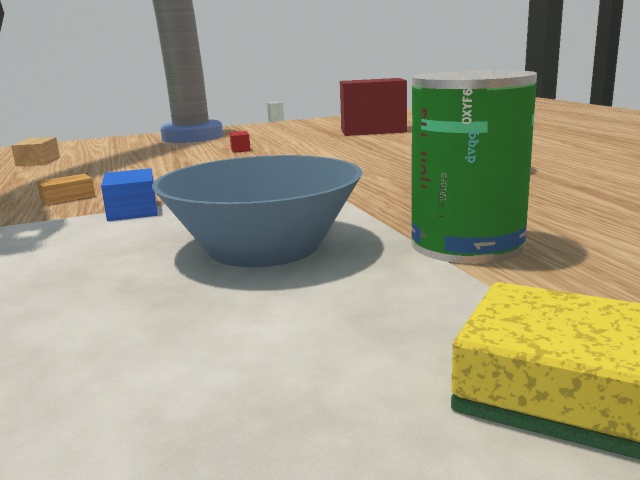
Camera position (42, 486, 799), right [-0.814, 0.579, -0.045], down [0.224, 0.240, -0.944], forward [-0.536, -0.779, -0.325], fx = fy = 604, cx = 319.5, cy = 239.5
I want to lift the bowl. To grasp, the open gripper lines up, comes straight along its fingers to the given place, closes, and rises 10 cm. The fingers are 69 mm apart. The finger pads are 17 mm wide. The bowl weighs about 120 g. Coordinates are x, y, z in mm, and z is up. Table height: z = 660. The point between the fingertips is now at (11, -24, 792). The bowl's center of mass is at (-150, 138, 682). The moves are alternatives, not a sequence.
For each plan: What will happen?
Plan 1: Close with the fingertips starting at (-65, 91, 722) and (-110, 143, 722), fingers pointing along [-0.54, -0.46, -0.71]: The fingers miss it, and close on air.
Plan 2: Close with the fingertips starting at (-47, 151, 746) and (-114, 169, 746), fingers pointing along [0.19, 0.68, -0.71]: The fingers miss it, and close on air.
